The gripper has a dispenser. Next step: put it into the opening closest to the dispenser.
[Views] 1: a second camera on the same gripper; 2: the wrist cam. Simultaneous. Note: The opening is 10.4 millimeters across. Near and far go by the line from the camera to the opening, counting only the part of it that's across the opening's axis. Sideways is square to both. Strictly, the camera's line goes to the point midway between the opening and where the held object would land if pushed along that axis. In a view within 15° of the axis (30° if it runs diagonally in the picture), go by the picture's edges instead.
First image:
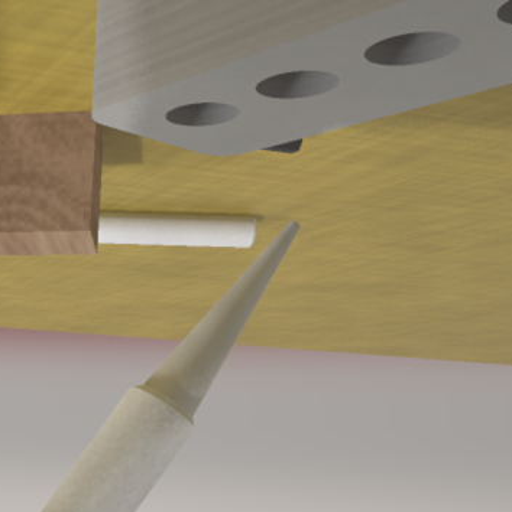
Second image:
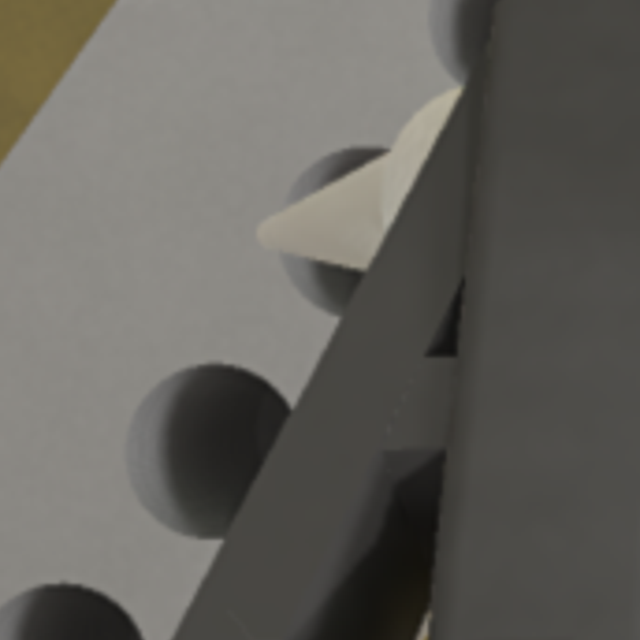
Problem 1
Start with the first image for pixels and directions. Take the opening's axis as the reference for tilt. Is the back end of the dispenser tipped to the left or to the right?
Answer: left
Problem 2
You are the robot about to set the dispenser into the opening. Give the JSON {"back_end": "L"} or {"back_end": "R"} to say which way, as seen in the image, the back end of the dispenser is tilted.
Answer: {"back_end": "L"}
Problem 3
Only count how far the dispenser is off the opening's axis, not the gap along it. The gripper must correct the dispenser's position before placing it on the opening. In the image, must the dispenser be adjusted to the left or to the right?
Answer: To the left
